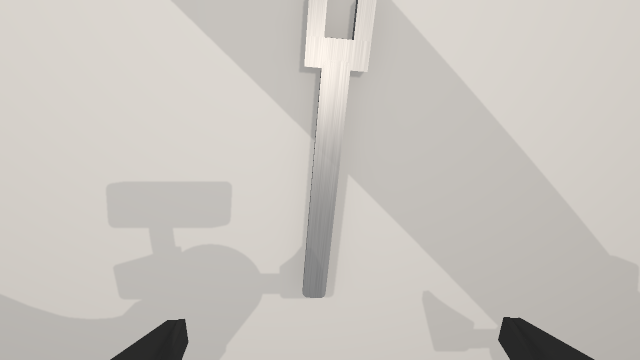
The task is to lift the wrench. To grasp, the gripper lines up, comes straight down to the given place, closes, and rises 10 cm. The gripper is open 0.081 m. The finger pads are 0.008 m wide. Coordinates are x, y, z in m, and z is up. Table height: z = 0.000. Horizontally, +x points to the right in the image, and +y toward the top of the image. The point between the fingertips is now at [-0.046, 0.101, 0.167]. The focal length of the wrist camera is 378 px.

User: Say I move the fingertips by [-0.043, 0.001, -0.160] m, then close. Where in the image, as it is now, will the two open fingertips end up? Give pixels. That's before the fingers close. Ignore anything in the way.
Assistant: [194, 148] and [319, 149]

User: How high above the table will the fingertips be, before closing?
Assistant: 0.007 m

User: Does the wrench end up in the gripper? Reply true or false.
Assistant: false

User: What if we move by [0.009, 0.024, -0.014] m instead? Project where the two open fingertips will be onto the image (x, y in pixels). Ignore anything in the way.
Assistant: [224, 217] and [522, 218]
